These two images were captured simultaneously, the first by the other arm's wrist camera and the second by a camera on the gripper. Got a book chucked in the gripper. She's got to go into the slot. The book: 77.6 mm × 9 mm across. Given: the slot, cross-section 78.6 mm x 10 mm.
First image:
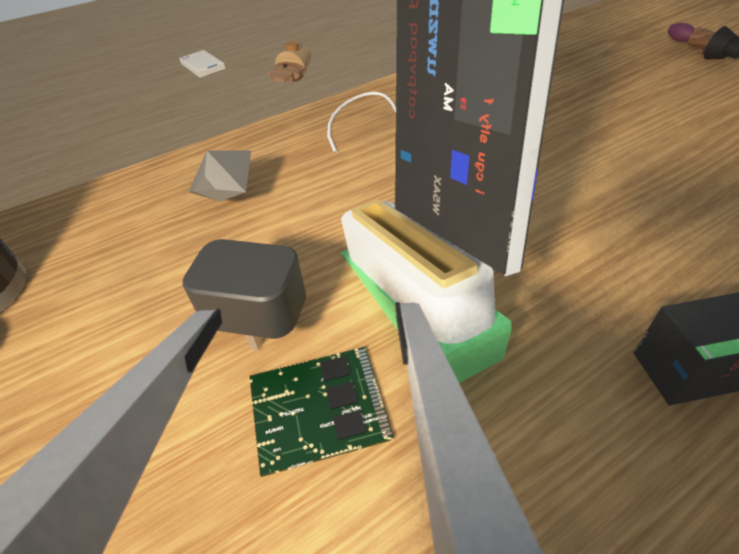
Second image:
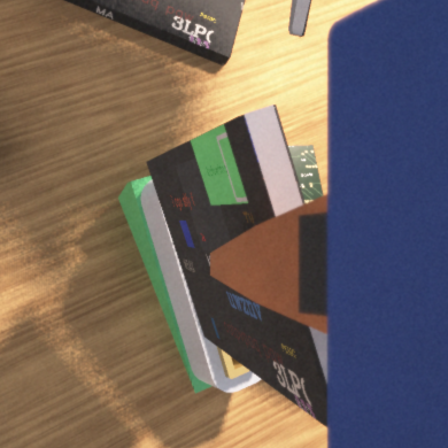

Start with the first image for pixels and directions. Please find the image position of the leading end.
(449, 236)
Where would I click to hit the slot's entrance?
(405, 233)
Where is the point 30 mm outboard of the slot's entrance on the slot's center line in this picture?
(396, 171)
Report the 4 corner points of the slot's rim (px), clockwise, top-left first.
(359, 209), (375, 203), (466, 264), (445, 273)
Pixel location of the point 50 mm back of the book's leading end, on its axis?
(458, 117)
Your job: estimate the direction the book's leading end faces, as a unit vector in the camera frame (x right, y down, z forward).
[0.02, 0.87, 0.49]
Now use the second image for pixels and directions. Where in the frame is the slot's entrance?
(219, 281)
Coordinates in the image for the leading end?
(185, 247)
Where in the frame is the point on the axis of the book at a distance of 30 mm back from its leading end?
(203, 251)
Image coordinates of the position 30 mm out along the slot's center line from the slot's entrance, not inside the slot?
(253, 284)
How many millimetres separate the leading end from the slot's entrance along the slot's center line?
1.5 mm
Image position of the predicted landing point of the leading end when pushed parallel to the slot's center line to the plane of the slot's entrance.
(183, 247)
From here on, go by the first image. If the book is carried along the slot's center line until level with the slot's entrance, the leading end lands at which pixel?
(450, 239)
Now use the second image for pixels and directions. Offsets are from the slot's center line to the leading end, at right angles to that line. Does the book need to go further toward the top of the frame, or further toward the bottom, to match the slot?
Further toward the bottom
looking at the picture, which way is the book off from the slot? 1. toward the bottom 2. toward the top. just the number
2
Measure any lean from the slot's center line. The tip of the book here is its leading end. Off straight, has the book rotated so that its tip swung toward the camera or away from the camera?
Away from the camera
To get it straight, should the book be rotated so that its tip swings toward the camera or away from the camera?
Toward the camera
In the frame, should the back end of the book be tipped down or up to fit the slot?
up
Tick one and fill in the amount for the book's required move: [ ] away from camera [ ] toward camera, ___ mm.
Away from camera, 17.6 mm
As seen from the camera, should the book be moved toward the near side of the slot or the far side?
far
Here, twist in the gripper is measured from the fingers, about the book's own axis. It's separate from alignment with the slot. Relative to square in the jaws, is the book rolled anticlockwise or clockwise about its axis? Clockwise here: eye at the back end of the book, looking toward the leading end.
Anticlockwise
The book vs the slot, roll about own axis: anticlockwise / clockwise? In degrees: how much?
Anticlockwise, 2°
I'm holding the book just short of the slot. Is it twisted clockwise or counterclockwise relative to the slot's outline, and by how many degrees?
Counterclockwise, 2 degrees.
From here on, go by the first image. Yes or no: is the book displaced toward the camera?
Yes
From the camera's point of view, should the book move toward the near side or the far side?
Toward the far side.
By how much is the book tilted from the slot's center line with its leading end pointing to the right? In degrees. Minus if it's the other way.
-9
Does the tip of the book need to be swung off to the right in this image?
Yes.
